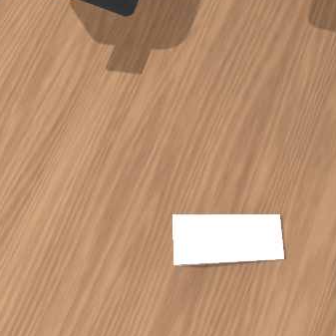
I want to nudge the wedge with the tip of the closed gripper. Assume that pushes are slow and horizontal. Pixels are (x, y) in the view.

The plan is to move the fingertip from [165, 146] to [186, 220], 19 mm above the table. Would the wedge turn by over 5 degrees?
Yes.
